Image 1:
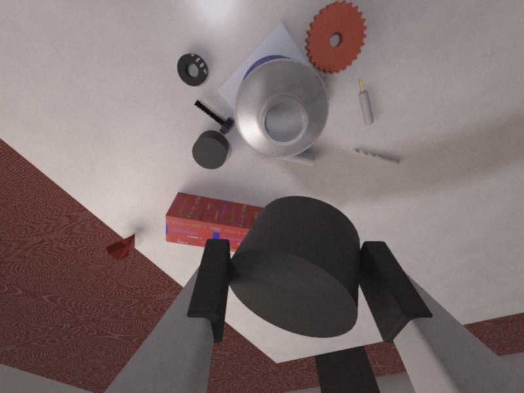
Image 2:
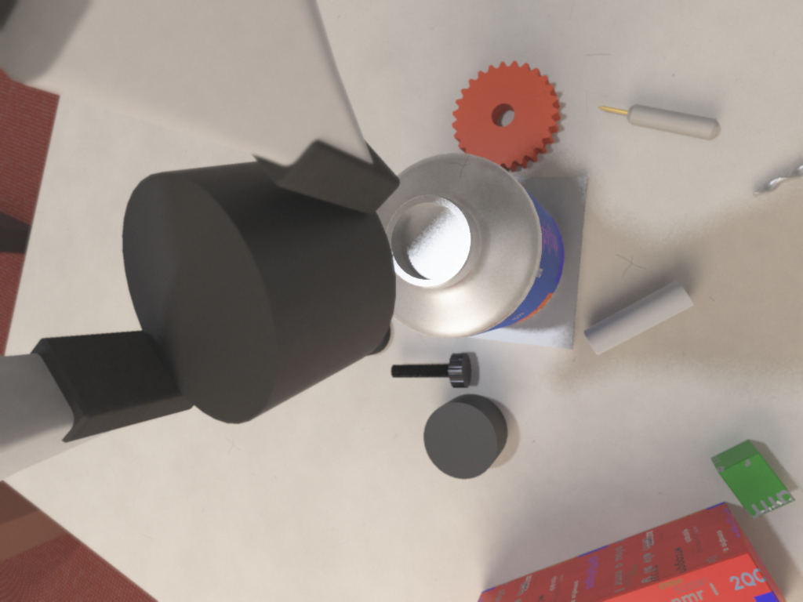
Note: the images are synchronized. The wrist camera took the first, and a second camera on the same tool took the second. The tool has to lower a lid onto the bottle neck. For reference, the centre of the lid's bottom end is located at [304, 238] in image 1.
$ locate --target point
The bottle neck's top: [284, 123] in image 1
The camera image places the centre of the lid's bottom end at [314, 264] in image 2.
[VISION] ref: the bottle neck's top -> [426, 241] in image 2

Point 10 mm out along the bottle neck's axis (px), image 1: [285, 127]
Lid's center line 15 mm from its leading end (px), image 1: [294, 269]
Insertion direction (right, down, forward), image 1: [-0.02, -0.57, 0.82]
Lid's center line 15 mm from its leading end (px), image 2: [249, 285]
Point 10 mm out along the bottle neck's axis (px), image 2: [416, 238]
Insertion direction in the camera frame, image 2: [0.39, -0.01, 0.92]
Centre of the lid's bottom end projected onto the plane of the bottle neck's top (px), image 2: [458, 277]
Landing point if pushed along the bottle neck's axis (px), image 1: [281, 147]
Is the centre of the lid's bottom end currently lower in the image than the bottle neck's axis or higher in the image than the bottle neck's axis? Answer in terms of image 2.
Lower
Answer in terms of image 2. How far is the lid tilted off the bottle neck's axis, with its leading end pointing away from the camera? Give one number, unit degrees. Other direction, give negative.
-13
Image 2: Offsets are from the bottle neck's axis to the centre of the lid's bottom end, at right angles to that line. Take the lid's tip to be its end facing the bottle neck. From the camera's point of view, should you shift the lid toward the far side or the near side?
The far side
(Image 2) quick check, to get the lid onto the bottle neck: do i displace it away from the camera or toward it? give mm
away from the camera, 14.1 mm
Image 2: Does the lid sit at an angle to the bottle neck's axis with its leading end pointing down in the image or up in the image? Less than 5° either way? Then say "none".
Up
